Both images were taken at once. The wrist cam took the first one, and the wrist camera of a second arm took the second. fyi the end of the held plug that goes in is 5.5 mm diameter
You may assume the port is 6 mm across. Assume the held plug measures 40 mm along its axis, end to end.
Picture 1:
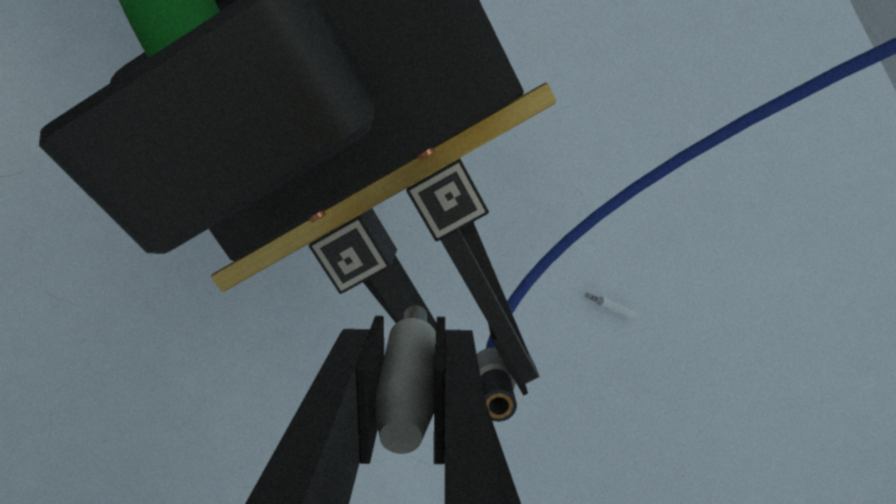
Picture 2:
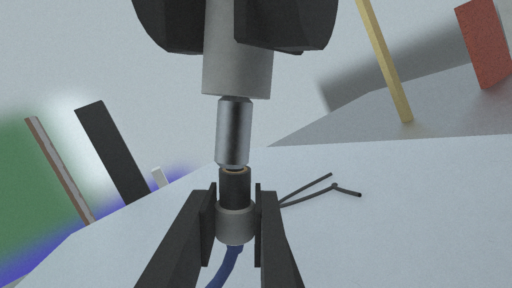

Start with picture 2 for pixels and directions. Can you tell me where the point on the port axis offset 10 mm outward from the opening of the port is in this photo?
(234, 138)
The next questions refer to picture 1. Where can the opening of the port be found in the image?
(498, 405)
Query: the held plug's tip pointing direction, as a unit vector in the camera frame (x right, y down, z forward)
[0.00, -0.37, 0.93]
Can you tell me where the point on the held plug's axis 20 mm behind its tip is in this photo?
(409, 363)
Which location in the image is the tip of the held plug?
(415, 313)
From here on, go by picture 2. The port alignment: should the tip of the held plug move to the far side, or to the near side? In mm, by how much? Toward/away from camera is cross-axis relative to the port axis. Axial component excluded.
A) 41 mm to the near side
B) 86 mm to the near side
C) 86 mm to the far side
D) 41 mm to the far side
D
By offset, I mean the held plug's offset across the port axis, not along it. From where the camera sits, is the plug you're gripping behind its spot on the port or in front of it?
In front
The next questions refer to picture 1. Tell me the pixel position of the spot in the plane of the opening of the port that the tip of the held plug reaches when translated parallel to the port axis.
(419, 292)
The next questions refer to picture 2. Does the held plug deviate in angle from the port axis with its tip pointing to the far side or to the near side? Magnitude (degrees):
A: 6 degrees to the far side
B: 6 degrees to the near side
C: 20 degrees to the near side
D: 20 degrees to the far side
B
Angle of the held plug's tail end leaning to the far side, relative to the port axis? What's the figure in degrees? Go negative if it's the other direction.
6
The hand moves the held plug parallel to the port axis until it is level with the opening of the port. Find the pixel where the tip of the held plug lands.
(231, 248)
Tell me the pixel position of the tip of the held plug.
(231, 166)
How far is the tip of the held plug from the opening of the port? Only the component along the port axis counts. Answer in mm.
15 mm
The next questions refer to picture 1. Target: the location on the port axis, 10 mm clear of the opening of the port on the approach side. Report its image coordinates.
(503, 427)
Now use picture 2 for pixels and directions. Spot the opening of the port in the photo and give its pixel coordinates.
(234, 168)
